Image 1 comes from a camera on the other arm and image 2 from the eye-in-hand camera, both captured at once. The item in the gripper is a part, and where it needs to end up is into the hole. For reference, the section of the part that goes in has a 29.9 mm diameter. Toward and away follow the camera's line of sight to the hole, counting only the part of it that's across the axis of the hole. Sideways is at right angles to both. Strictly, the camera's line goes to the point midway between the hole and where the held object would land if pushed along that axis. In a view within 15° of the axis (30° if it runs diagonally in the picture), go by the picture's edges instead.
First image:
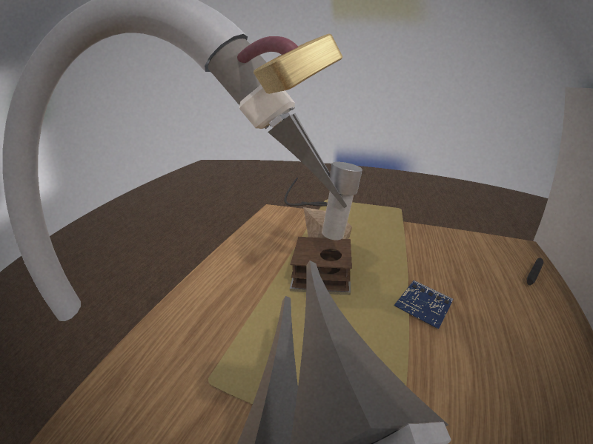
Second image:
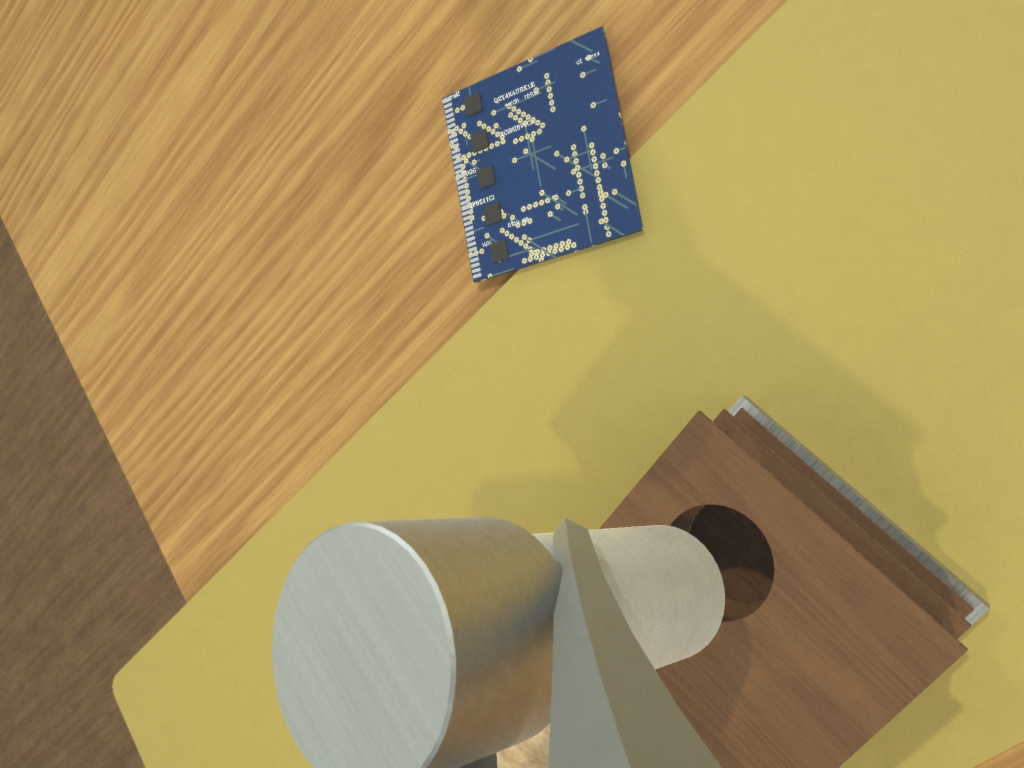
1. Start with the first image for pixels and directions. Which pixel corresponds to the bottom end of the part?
(332, 233)
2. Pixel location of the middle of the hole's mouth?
(330, 254)
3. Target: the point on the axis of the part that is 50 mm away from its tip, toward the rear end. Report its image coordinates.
(340, 199)
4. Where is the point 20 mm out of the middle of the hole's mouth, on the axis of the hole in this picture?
(331, 242)
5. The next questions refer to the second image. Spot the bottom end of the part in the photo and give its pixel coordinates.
(662, 591)
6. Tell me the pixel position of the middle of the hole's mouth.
(714, 563)
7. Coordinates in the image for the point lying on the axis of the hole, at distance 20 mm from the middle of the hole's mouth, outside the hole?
(689, 578)
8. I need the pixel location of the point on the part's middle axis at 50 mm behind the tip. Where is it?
(534, 618)
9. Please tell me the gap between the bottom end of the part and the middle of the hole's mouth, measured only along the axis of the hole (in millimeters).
32 mm
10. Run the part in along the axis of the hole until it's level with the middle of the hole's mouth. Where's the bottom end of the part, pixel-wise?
(706, 566)
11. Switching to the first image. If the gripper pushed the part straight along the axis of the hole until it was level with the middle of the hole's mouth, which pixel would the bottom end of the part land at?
(331, 253)
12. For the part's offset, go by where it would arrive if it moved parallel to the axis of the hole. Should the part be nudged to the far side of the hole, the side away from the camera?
No
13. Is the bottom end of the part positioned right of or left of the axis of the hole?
Right
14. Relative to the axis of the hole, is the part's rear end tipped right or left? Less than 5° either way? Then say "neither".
Right
